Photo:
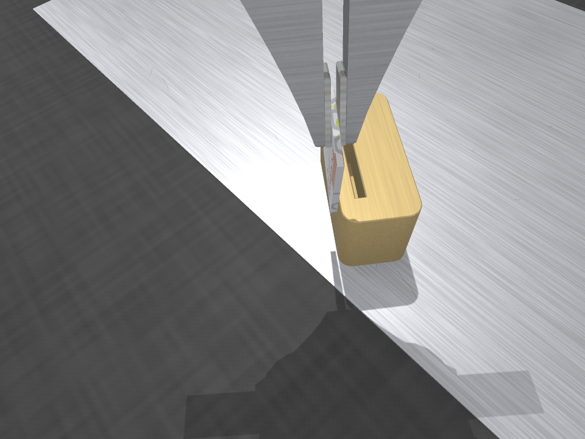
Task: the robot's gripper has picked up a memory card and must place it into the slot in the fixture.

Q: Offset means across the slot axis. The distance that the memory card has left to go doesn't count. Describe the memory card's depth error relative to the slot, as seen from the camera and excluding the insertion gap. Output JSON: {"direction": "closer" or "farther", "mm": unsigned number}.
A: {"direction": "closer", "mm": 8.0}
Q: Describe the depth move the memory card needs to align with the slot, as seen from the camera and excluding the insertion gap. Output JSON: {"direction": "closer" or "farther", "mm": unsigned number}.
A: {"direction": "farther", "mm": 8.0}
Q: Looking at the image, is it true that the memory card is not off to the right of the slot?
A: Yes
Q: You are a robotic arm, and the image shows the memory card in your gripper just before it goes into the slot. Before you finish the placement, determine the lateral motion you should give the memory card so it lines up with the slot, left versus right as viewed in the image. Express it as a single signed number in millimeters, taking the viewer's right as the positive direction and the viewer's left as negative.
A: +7.9 mm
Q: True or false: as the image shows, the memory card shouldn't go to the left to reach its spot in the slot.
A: True
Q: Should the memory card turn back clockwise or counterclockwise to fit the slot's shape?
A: counterclockwise
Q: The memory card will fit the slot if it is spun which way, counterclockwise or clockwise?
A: counterclockwise
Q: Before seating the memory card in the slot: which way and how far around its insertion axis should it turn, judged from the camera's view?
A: counterclockwise 2°
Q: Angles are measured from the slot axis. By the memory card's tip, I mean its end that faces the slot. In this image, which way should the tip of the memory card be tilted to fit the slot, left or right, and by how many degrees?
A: Right, 2 degrees
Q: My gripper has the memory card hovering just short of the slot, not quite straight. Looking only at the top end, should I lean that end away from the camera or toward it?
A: Away from the camera.
